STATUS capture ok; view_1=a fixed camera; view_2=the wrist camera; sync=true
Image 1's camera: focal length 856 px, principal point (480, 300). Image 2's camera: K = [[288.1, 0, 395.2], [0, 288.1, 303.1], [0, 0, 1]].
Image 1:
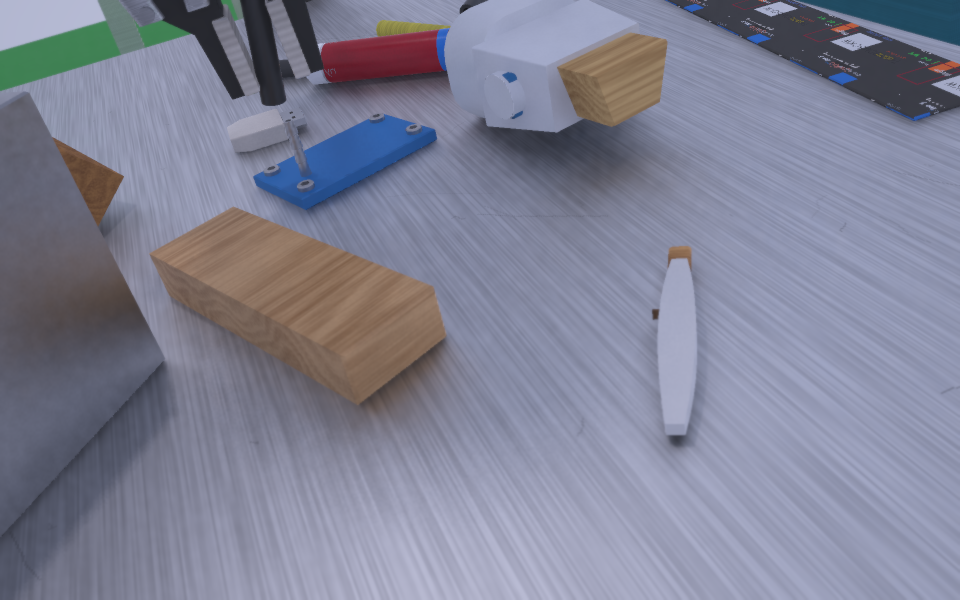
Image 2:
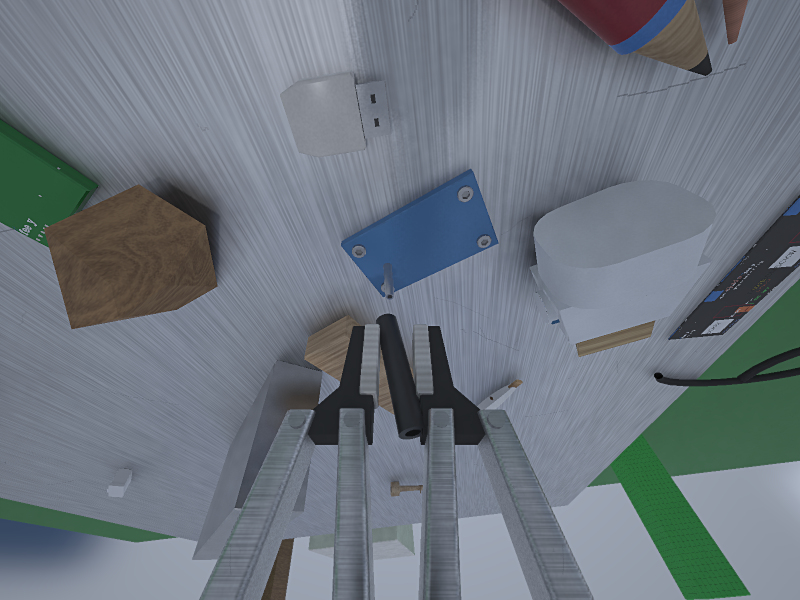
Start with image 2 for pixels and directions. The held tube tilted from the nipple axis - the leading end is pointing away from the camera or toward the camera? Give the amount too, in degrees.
Toward, 1°
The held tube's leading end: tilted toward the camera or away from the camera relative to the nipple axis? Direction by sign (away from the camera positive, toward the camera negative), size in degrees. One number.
-1
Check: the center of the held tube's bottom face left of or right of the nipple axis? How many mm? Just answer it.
Left, 2 mm
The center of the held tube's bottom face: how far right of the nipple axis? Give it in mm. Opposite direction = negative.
-2
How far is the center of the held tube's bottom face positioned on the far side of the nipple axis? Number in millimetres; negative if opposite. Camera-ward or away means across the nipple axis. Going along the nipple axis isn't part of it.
4
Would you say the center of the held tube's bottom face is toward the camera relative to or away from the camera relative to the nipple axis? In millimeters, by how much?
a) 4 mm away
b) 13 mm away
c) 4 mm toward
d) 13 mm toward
a
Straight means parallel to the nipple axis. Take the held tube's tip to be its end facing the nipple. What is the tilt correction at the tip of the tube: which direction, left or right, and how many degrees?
Right, 7°
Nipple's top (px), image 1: (288, 120)
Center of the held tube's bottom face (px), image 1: (274, 101)
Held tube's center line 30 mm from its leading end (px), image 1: (255, 9)
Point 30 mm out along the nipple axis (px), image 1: (258, 34)
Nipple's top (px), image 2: (389, 296)
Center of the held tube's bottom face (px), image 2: (386, 320)
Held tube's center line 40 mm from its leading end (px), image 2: (409, 420)
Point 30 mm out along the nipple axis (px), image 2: (394, 358)
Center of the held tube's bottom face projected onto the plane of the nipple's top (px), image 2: (385, 304)
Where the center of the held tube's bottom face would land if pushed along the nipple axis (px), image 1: (282, 126)
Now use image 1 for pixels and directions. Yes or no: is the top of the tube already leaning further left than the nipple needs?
no
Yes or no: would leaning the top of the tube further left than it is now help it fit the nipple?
yes
